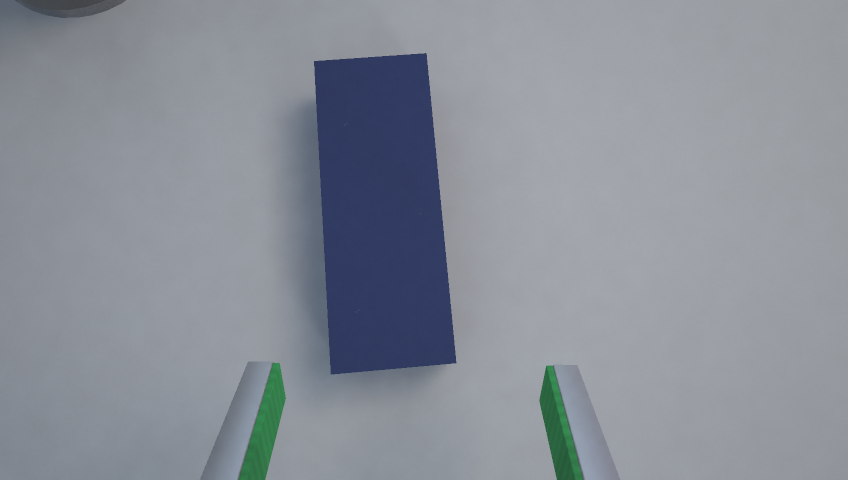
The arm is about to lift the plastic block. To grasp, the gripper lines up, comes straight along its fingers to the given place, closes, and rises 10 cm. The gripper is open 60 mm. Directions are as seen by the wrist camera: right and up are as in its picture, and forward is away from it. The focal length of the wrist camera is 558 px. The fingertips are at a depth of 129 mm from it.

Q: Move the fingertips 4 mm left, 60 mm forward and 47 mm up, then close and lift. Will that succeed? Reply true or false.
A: true
